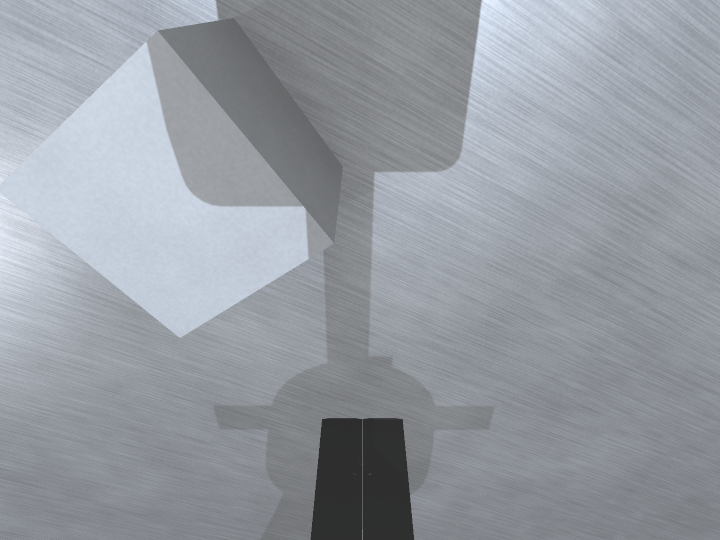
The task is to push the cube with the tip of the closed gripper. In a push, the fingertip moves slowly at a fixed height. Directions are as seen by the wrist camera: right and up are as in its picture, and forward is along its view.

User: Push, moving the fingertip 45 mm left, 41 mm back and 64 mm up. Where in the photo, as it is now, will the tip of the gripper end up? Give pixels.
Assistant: (151, 203)

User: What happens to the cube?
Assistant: It slides, and turns clockwise by about 40° (seen from above).

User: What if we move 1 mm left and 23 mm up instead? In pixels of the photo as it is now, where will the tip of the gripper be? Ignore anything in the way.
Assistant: (358, 354)
